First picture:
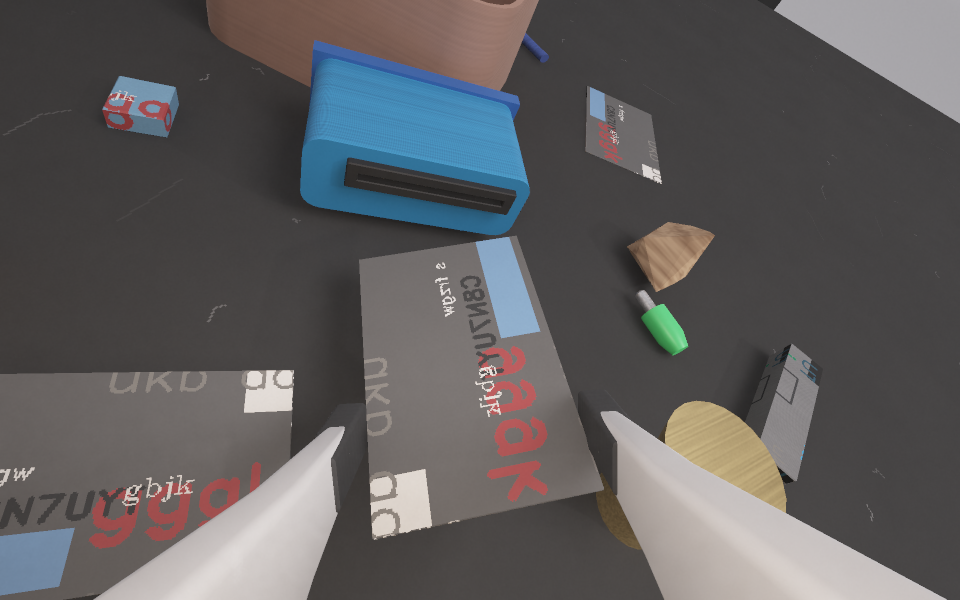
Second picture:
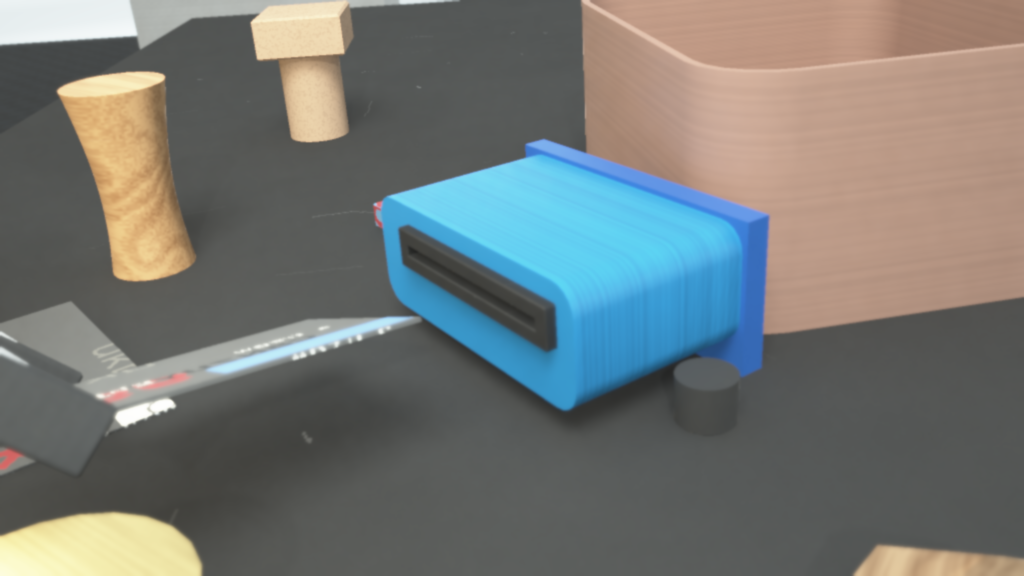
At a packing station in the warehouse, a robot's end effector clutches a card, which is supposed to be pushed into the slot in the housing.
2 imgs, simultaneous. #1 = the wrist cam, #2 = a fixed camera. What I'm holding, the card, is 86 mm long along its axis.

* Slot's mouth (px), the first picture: (433, 191)
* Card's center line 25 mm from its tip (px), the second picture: (255, 350)
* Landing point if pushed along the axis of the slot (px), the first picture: (434, 191)
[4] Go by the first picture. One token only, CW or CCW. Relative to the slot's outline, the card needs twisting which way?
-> CW
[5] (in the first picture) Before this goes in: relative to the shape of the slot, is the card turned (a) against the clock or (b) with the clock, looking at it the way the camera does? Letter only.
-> a
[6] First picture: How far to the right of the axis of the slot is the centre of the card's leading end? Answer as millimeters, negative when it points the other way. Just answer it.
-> +0.3
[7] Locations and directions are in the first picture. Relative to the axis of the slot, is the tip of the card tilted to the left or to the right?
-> Left
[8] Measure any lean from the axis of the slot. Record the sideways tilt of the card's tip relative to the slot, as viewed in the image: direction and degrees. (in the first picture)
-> Left, 4.8°
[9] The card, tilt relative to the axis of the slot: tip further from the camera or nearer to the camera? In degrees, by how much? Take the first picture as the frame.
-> Further, 3.6 degrees
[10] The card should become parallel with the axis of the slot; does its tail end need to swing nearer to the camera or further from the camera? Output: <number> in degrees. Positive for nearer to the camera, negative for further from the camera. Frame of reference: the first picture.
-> -3.6
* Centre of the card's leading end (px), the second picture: (360, 320)
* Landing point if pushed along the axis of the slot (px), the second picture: (465, 283)
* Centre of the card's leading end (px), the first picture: (439, 247)
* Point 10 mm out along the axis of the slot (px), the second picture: (428, 296)
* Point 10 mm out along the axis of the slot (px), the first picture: (435, 210)
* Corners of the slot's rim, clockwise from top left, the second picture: (406, 245), (533, 319), (534, 330), (407, 255)
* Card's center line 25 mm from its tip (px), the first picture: (450, 305)
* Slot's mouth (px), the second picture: (464, 284)
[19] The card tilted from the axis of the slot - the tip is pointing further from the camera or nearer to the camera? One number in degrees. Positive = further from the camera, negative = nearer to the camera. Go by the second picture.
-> +5.3
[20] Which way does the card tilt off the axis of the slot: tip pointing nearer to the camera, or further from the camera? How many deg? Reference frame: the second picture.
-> Further, 5.3 degrees
